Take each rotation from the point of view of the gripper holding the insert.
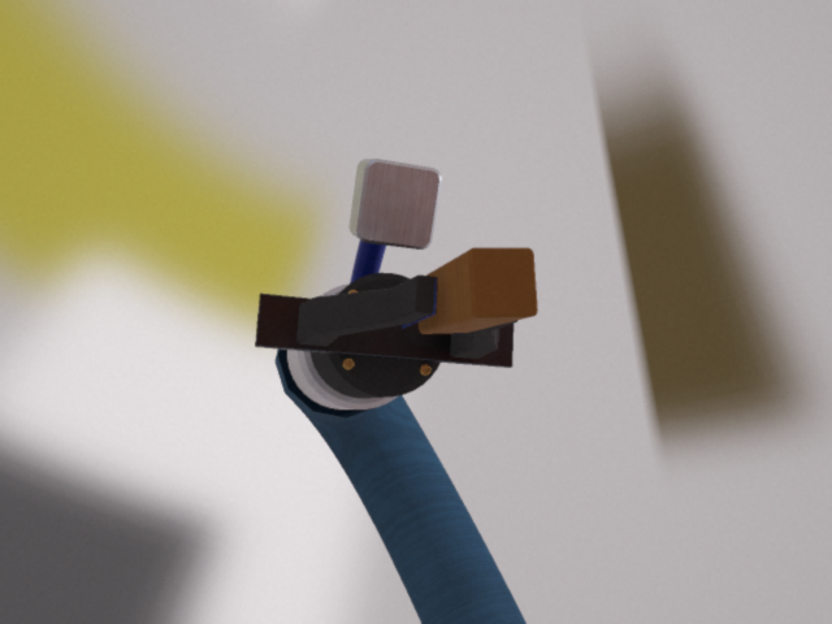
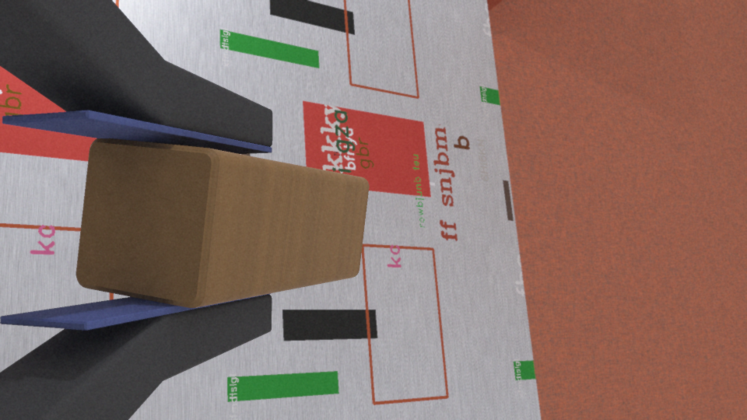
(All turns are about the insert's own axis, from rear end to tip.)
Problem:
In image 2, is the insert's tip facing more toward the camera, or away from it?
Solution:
away
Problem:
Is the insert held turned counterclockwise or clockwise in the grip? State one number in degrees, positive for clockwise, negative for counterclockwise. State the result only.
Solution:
7
